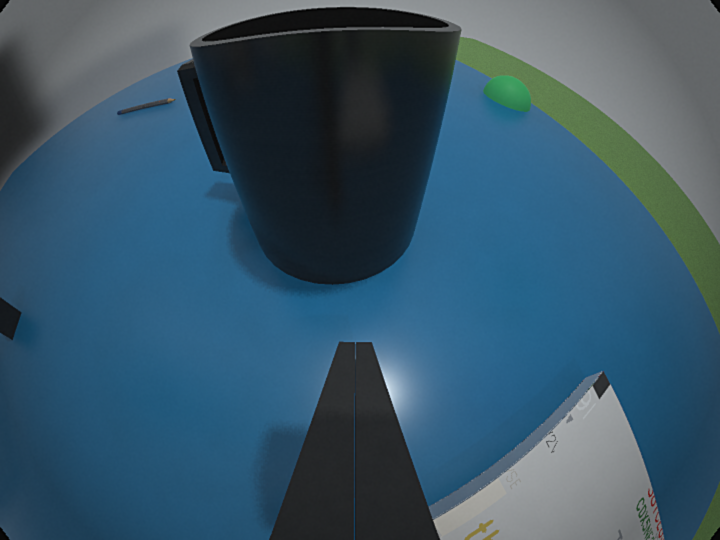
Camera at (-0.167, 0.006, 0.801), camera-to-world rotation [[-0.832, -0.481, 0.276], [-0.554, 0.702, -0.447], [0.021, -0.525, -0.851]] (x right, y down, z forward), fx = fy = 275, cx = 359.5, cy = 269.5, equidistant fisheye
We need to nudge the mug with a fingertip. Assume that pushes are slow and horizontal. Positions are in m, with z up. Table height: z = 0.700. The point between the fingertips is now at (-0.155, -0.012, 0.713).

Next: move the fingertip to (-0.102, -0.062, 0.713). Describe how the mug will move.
It slides along with almost no turn.

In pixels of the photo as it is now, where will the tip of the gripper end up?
(321, 199)

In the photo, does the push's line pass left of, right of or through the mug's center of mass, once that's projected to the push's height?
Through it
